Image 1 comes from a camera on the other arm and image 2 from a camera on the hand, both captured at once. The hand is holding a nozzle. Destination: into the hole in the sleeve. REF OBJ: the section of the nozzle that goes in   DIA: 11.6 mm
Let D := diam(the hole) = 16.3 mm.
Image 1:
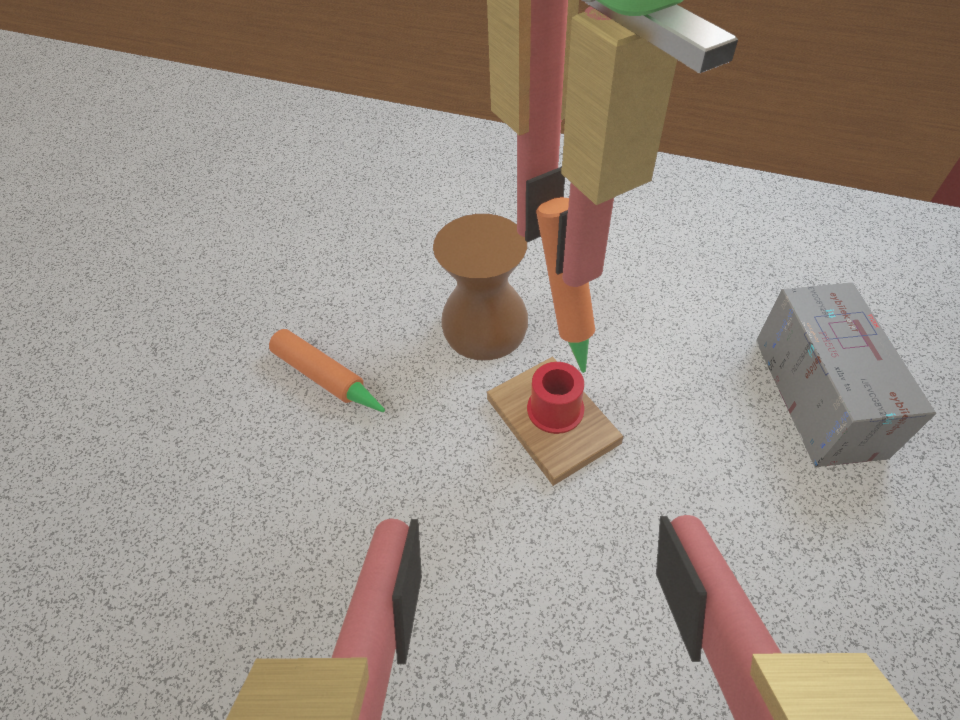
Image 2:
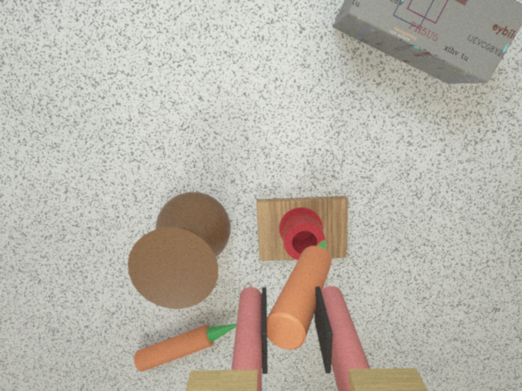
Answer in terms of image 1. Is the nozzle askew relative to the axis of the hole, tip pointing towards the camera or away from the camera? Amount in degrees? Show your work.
Tip at [583, 371]
50 mm back along its center line: [569, 282]
If it were straight, that would be at [594, 300]
The difference has a component of 20.0 px away from the camera
At about 1.71 px/mm, that's 20.0 / 1.71 = 11.7 mm
Its rear end leans asin(11.7 / 50) = 14° that way, so its tip points towards the camera
Answer: 14° towards
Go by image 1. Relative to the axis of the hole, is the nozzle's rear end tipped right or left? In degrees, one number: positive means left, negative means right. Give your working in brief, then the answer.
Tip at [583, 371]
50 mm back along its center line: [569, 282]
If it were straight, that would be at [594, 300]
The difference has a component of 27.1 px left
At about 2.37 px/mm, that's 27.1 / 2.37 = 11.4 mm
Its rear end leans asin(11.4 / 50) = 13° that way, so its tip points right
Answer: 13
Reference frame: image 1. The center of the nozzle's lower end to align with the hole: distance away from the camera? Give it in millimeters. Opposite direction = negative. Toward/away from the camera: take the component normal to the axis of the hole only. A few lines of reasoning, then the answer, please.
Image 1: tip at [583, 371], hole at [558, 382]
Image 2: tip at [323, 242], hole at [304, 242]
Let g be the gap along the axis, d the offset away from image 1's camera, and s the offset to the right in image 1
s ≈ 11.8 mm
In image 1 it looks 6.4 mm out along the axis: 0.58 g + 0.82 d - 0.03 s = 6.4
In image 2 it looks 2.4 mm out along the axis: 0.42 g - 0.74 d - 0.52 s = 2.4
Solving: g = 15.5 mm, d = -2.7 mm
Answer: 2.7
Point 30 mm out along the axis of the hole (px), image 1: [561, 345]
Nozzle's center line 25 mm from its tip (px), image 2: [315, 261]
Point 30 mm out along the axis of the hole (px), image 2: [310, 264]
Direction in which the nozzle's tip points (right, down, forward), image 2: [0.33, -0.29, 0.90]
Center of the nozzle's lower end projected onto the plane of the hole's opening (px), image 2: [320, 232]
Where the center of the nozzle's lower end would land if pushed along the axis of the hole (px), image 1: [580, 389]
